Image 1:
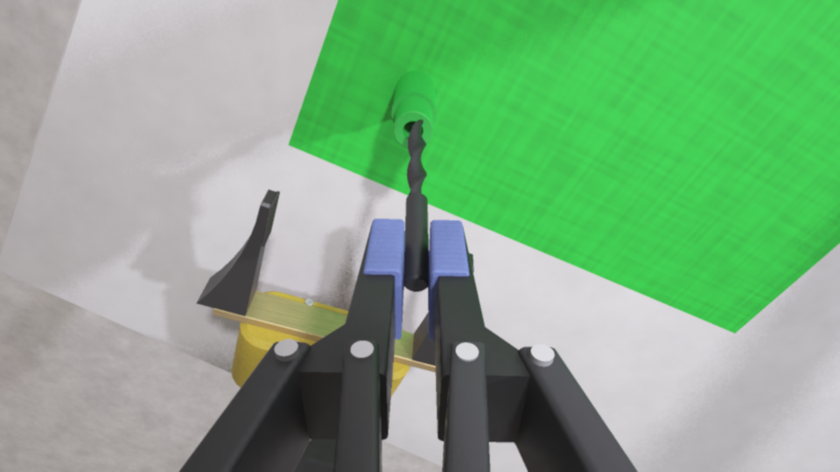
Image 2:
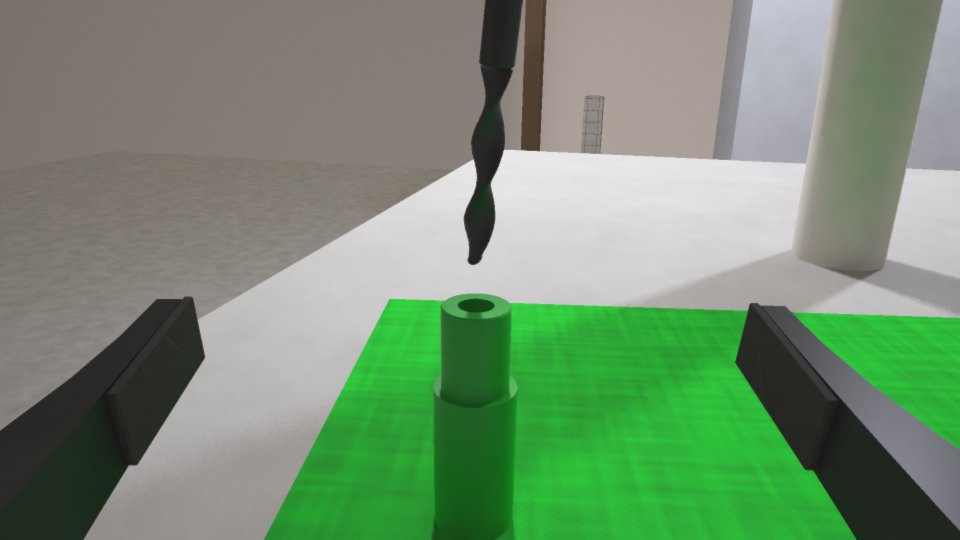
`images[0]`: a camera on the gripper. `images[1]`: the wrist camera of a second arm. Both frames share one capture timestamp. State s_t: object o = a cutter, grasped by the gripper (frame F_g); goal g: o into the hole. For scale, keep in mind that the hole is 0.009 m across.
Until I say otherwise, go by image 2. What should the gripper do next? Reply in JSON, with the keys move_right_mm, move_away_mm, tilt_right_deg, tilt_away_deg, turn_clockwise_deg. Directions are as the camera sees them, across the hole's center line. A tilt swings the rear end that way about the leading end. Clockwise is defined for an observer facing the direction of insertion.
{"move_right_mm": 0.4, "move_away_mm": -6.2, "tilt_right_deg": -5, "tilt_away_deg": 11, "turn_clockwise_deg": 0}
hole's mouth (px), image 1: (413, 130)
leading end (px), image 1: (417, 126)
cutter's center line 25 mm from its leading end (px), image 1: (417, 162)
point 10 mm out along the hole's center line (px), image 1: (412, 139)
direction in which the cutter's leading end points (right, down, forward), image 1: [0.00, -0.71, 0.70]
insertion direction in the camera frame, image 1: [0.01, -0.54, 0.84]
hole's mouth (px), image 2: (476, 305)
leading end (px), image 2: (475, 257)
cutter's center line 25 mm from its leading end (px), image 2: (485, 162)
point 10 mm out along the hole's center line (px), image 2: (476, 266)
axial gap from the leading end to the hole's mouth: 0.0101 m
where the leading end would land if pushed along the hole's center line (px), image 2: (474, 296)
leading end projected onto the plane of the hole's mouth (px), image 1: (417, 117)
